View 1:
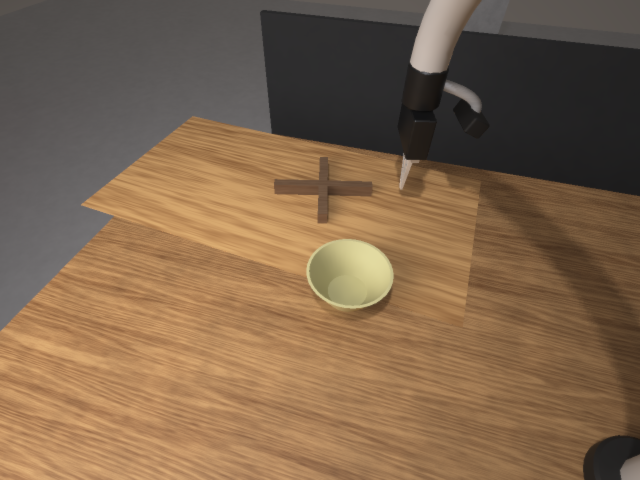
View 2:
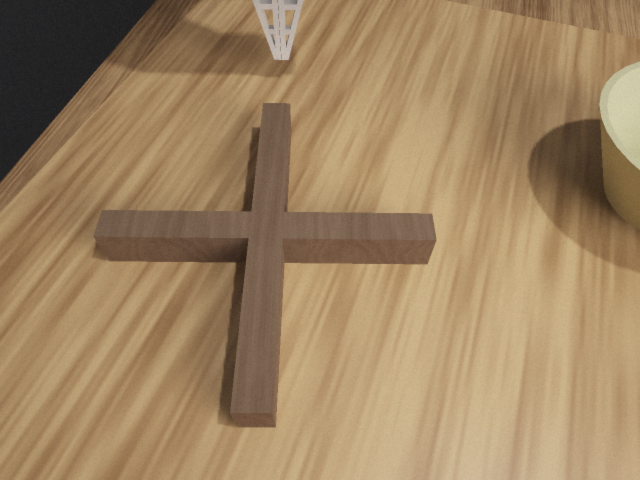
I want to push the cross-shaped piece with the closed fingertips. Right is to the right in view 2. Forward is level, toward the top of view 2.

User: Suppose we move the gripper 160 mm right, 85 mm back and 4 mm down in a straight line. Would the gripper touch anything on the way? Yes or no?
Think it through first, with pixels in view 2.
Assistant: Path of the gripper's tip: (281, 57) to (580, 166)
Height above the table: 15 mm to 11 mm
After 161 mm, a finger hits the bowl at (600, 101).
Answer: Yes
